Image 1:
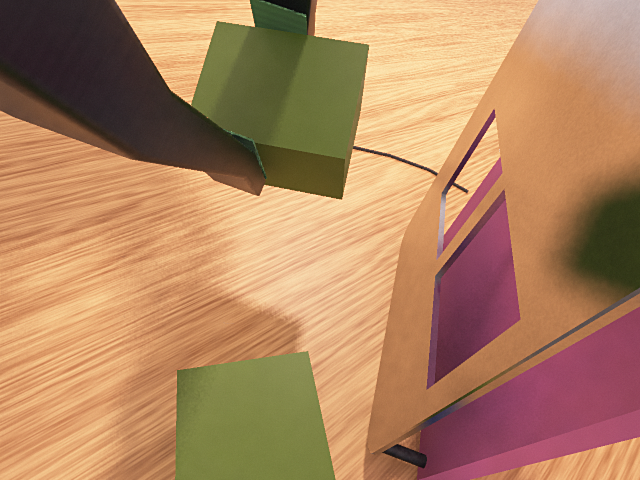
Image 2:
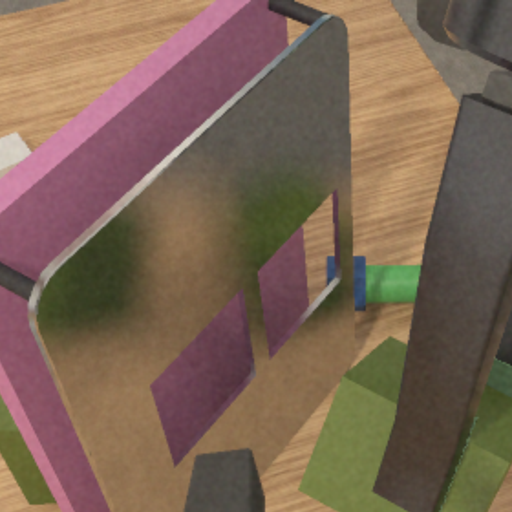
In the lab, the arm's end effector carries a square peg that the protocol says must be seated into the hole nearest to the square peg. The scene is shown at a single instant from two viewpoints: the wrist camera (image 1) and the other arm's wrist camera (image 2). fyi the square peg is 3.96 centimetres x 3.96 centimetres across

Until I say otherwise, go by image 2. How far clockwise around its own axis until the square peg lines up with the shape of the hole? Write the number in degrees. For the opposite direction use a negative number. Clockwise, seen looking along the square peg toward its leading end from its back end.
-31.9
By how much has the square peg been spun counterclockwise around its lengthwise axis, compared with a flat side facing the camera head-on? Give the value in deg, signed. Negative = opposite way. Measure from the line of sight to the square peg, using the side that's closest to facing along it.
28.1
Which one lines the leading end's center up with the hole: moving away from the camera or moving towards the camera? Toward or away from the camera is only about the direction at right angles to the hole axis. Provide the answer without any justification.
away
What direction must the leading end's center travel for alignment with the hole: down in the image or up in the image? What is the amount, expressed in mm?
down, 11.7 mm
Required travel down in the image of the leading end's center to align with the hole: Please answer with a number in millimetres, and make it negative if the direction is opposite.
11.7
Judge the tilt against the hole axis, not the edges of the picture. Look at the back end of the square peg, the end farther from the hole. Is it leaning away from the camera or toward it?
Away
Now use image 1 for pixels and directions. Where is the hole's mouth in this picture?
(465, 185)
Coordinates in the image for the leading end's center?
(354, 131)
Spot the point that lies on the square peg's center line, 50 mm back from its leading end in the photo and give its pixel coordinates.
(222, 108)
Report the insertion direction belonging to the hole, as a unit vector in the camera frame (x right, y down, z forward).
[0.94, 0.34, -0.04]
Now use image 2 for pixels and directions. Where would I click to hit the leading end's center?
(344, 411)
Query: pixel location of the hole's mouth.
(207, 380)
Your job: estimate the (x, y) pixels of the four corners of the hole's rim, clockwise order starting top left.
(242, 287), (256, 375), (174, 467), (149, 385)
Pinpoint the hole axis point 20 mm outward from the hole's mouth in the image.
(258, 407)
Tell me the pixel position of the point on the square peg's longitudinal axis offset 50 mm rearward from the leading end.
(494, 489)
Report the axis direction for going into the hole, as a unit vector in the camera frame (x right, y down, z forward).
[-0.84, -0.45, 0.31]
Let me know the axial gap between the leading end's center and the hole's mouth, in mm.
47.7 mm
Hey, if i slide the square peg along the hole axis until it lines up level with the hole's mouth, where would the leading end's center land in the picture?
(218, 343)
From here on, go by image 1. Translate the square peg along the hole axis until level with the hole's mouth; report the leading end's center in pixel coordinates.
(479, 175)
